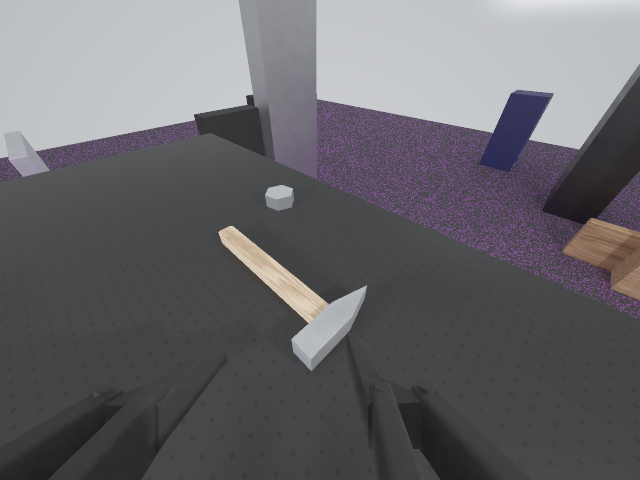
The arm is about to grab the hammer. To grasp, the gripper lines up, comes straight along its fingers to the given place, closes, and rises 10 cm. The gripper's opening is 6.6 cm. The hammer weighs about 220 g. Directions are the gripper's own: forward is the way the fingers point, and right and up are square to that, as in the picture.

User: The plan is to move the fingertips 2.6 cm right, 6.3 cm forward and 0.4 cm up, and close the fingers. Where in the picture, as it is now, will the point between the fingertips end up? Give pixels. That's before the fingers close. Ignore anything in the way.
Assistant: (328, 306)

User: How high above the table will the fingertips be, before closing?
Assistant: 1.8 cm

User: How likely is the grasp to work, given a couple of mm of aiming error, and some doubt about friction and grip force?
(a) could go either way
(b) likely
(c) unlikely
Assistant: c

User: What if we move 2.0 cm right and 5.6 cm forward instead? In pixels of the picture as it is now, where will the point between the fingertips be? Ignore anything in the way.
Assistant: (321, 314)

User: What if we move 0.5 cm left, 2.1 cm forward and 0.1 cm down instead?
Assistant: (284, 333)
